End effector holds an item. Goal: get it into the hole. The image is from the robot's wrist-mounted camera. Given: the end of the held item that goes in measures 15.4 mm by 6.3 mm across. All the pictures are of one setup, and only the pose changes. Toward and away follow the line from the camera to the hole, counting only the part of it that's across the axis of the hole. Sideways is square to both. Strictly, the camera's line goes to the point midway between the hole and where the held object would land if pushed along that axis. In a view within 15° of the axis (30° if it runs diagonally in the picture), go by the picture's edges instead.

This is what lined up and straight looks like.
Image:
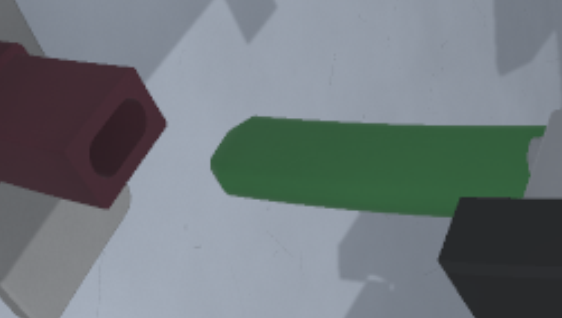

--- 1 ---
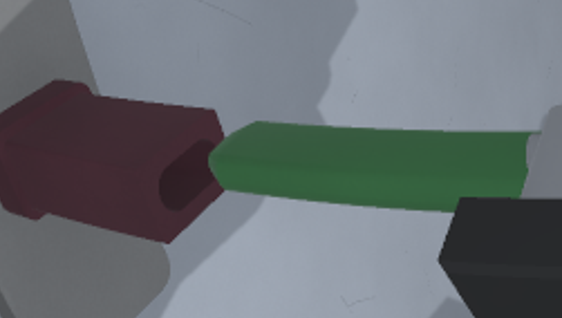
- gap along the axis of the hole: 10 mm

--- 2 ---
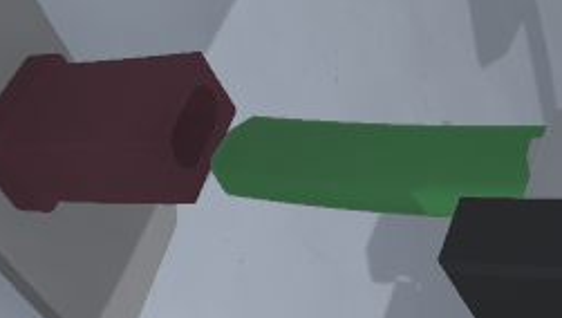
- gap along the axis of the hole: 7 mm

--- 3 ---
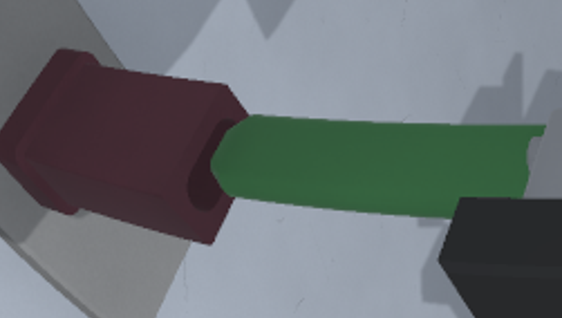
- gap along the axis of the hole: 0 mm

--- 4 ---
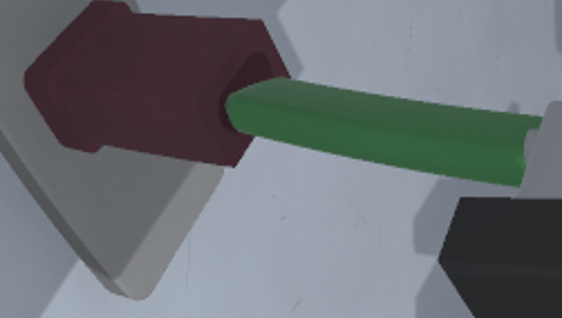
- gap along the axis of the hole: 1 mm

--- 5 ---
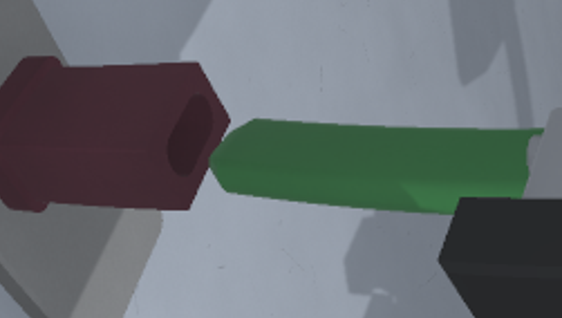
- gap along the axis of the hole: 9 mm
